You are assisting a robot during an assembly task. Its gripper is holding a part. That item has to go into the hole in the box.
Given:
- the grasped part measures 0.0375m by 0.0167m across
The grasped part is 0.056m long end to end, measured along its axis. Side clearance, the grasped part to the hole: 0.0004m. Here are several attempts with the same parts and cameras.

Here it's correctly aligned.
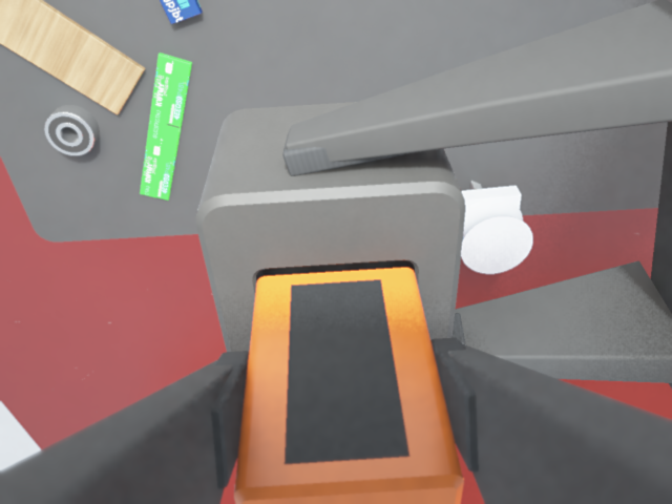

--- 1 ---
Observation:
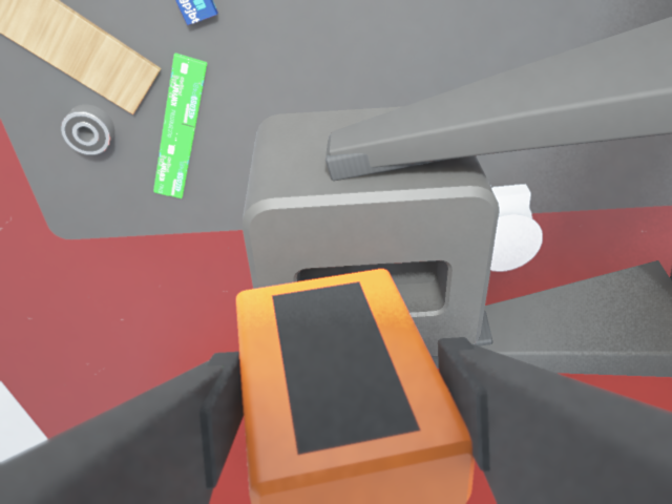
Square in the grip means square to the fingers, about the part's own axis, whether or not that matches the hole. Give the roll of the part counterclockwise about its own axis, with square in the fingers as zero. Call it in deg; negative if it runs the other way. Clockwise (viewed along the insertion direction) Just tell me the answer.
0.5

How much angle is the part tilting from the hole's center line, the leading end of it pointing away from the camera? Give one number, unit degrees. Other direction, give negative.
6.2
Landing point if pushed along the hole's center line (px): (315, 291)
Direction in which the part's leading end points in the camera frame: [-0.19, -0.50, 0.84]

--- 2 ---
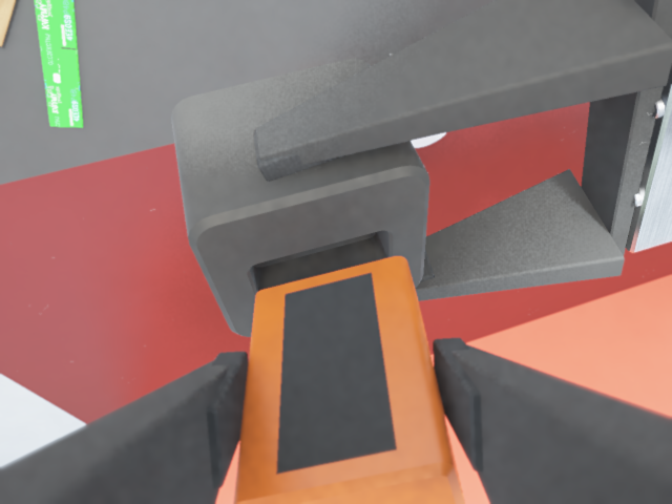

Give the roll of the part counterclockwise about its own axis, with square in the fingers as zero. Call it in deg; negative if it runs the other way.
13.6

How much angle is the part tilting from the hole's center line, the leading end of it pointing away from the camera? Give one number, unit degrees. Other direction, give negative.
16.7
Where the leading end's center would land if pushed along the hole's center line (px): (322, 249)
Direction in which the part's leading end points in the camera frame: [-0.04, -0.61, 0.79]

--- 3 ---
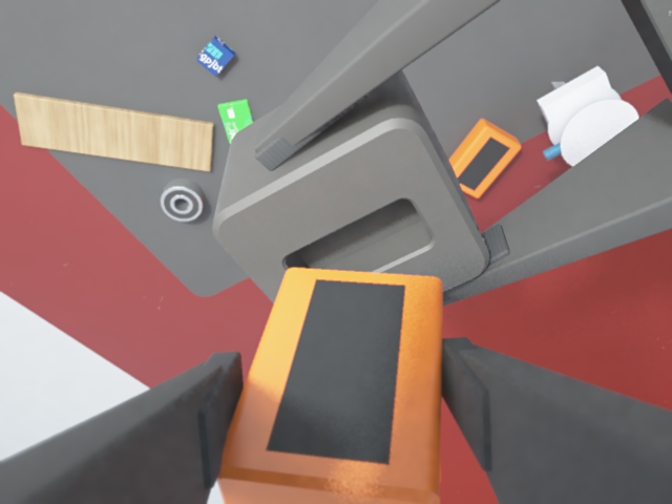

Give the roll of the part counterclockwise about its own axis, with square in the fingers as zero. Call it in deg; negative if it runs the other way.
-0.1

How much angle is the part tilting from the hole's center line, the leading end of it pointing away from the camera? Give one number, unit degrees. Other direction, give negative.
1.9
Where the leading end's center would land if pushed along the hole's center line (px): (358, 252)
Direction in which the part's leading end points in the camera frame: [0.16, -0.60, 0.79]

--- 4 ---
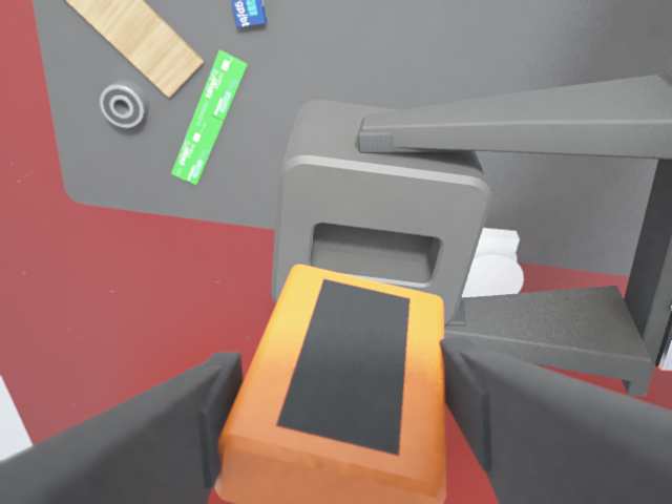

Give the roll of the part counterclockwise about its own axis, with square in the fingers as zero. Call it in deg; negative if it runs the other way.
-12.6

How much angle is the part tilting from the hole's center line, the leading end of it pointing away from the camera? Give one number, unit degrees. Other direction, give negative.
4.1
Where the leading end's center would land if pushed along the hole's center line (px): (363, 235)
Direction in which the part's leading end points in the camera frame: [0.15, -0.50, 0.85]

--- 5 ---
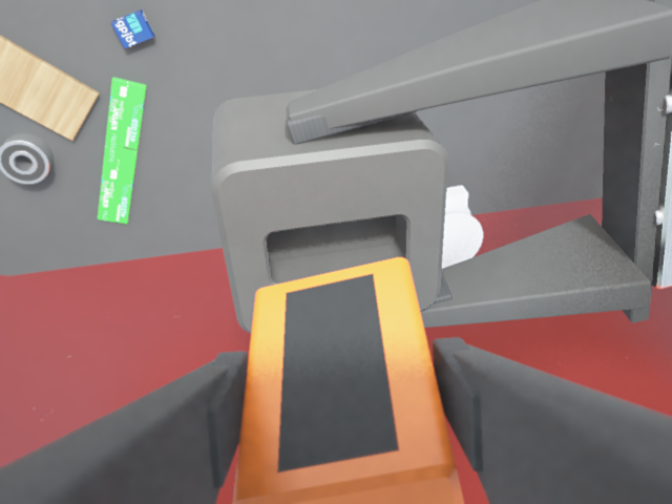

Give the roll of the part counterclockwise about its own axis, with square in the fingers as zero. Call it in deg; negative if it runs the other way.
11.6

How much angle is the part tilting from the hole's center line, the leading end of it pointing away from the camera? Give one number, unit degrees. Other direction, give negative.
-1.4
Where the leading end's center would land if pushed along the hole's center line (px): (325, 254)
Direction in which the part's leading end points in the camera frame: [-0.04, -0.61, 0.79]

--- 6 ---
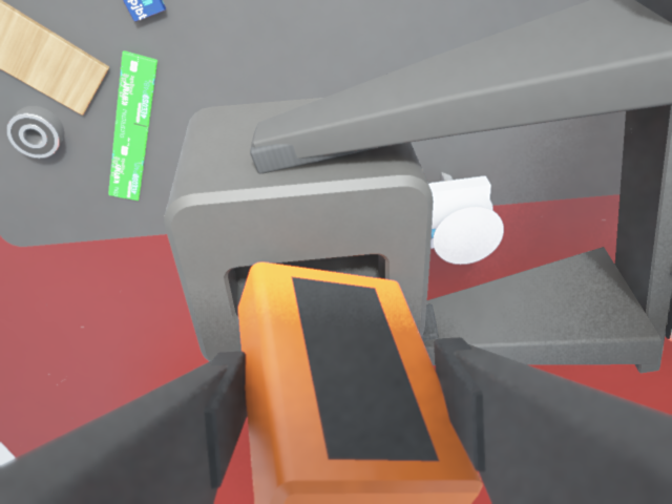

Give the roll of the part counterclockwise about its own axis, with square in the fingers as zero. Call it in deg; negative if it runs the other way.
-22.0

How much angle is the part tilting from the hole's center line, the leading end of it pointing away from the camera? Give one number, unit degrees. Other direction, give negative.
-1.2
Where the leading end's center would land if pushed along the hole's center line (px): (318, 288)
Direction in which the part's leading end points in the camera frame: [-0.19, -0.62, 0.76]

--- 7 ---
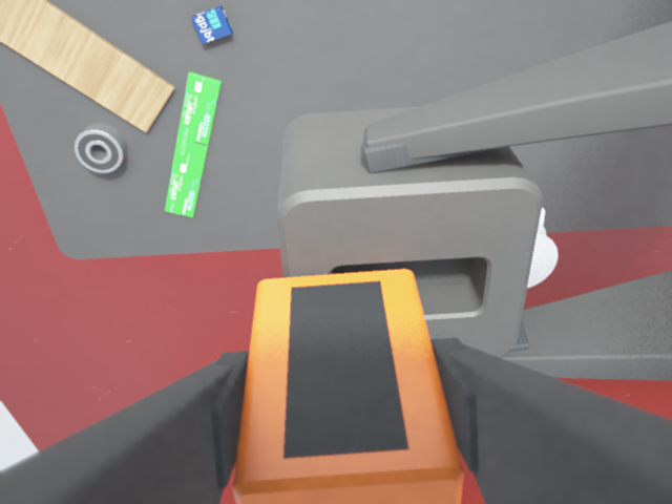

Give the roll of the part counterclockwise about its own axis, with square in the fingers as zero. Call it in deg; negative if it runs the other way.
0.7

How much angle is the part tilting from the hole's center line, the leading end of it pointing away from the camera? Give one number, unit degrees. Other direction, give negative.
0.0
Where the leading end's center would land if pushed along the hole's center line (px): (336, 296)
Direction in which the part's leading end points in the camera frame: [-0.04, -0.57, 0.82]
